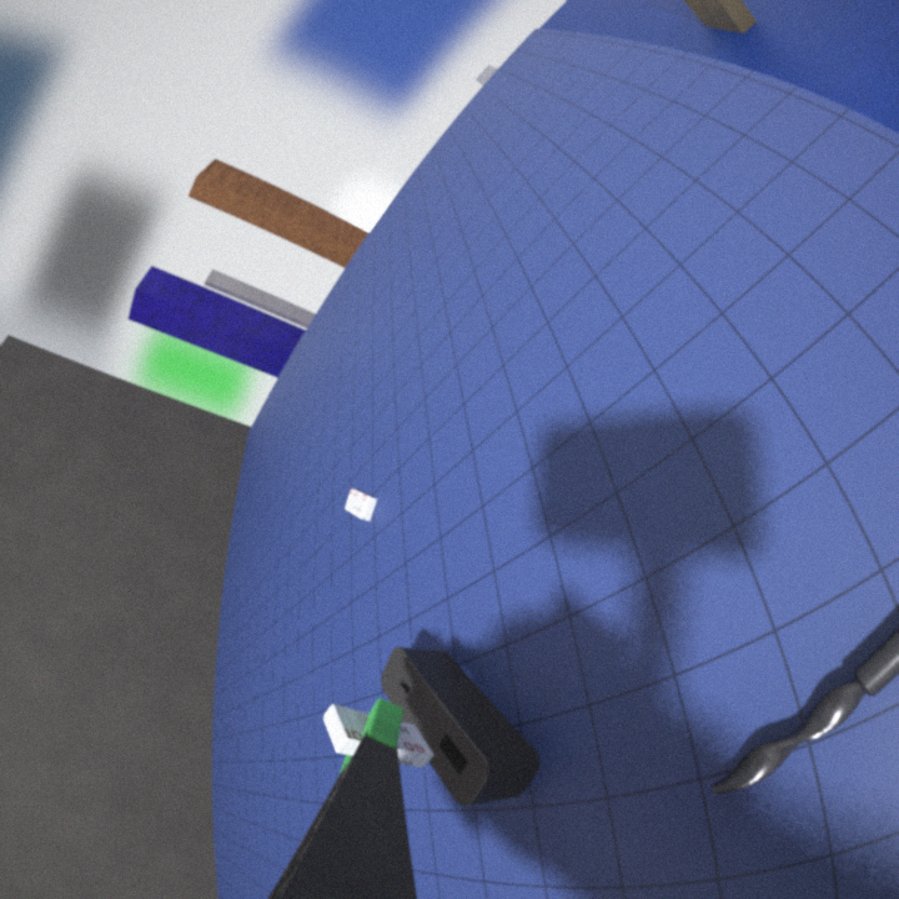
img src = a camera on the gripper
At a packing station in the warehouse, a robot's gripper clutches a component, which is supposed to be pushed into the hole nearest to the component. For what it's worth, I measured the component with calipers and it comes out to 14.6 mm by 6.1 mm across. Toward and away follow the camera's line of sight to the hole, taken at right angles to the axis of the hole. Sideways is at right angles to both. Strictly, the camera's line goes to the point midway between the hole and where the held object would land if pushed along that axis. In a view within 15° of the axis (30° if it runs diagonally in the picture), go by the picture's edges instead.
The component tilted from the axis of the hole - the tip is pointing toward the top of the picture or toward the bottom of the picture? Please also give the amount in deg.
down, 10 degrees

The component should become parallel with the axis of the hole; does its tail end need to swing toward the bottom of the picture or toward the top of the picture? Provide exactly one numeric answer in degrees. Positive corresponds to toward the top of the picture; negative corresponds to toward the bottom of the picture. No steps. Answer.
-10

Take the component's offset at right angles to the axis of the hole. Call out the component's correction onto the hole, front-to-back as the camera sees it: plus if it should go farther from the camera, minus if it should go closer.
+2.2 mm

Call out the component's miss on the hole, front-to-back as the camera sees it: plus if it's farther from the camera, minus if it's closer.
-2.2 mm

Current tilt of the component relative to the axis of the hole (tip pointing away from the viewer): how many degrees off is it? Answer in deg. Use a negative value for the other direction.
+8

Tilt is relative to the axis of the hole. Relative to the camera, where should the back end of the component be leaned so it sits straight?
Away from the camera

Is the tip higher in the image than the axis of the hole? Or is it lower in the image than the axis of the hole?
higher

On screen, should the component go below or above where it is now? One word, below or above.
below
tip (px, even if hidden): (420, 746)
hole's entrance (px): (452, 753)
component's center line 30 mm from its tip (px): (341, 729)
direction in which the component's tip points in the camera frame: [0.70, 0.51, 0.49]
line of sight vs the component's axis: 49 degrees

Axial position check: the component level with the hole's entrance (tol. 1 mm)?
no
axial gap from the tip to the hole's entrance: 14.4 mm
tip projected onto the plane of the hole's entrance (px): (456, 744)
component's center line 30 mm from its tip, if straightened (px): (334, 746)
